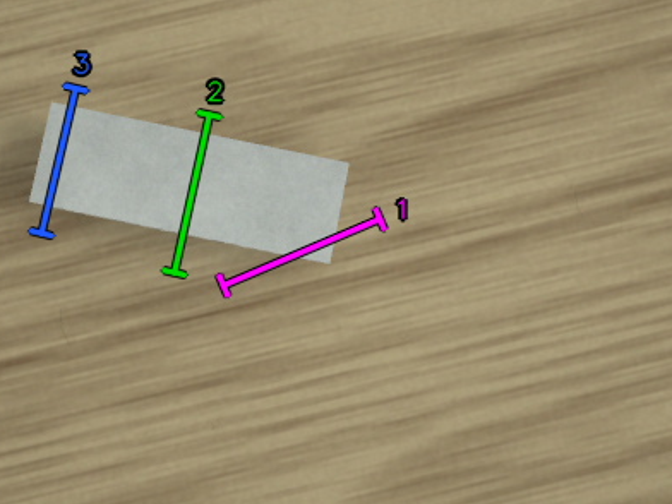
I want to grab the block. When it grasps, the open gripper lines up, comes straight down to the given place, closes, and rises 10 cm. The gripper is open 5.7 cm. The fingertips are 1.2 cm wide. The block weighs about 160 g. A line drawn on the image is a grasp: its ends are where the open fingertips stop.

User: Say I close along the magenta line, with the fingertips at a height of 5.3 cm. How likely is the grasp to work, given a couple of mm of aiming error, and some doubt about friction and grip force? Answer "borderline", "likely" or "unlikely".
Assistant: unlikely
